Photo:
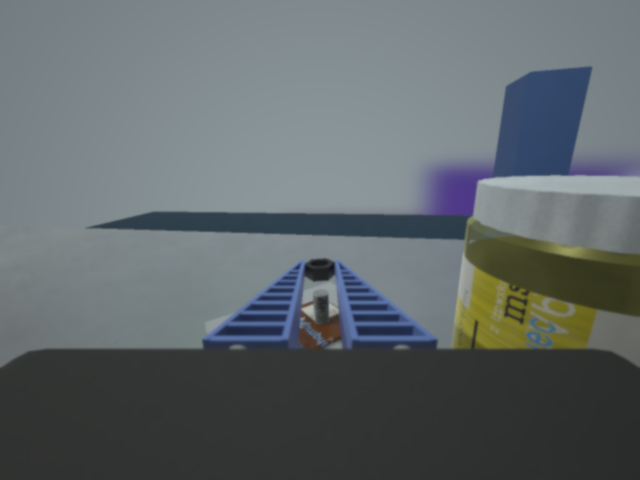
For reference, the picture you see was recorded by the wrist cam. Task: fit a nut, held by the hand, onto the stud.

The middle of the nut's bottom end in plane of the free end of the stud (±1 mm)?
No
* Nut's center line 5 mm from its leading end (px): [319, 266]
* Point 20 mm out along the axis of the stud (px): [319, 254]
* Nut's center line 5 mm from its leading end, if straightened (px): [319, 266]
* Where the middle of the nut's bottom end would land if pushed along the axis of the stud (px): [320, 291]
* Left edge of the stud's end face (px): [313, 292]
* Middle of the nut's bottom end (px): [320, 276]
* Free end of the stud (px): [320, 292]
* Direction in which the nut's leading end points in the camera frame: [0.06, 0.96, 0.28]

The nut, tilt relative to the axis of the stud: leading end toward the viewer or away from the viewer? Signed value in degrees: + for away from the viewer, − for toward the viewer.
-0.6
